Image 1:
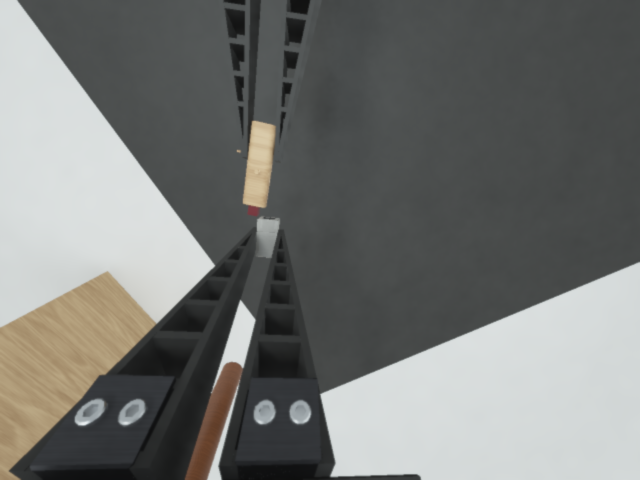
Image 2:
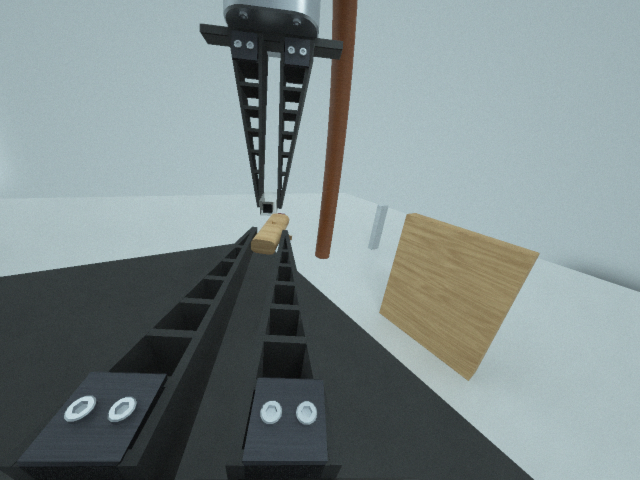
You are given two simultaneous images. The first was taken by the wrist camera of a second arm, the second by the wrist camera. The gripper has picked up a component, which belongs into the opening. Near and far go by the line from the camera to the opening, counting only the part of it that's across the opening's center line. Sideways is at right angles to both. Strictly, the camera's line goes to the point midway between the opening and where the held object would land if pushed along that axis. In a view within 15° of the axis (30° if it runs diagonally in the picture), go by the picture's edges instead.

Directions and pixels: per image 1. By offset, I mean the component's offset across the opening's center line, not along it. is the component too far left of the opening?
yes
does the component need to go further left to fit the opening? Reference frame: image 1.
no
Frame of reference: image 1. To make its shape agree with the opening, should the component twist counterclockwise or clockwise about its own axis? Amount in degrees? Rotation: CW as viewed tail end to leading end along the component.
Unclear from this view: probably between 6° clockwise and 26° counterclockwise. I'd look again from closer, or from another side.
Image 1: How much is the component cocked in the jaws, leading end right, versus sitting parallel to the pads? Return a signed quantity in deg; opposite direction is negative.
-6
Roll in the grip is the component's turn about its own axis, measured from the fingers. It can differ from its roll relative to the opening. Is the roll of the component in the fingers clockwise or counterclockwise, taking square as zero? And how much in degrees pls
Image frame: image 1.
Can't tell exactly from this view: somewhere between 25° clockwise and 7° counterclockwise. A closer look or another angle would help.
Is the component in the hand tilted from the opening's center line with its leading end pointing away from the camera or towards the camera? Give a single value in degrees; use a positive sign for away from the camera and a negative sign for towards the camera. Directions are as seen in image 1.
5
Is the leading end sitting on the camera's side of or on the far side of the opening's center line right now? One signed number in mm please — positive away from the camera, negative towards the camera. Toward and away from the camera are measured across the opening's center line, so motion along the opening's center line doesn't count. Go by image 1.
7.5
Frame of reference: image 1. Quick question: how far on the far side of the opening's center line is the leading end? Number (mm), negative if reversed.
7.5
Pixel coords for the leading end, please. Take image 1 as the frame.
(253, 214)
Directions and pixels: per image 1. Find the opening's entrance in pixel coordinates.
(269, 218)
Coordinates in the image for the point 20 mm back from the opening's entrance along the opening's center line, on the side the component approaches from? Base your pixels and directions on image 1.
(270, 186)
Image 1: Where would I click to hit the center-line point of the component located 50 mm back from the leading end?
(264, 133)
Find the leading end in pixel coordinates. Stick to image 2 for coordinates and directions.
(281, 216)
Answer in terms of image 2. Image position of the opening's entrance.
(267, 208)
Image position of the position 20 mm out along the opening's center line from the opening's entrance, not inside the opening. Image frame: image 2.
(263, 218)
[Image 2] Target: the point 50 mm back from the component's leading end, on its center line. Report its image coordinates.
(265, 243)
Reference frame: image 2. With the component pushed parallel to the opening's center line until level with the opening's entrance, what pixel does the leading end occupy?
(281, 216)
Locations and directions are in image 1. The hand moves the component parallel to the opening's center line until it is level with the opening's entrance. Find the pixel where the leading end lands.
(253, 215)
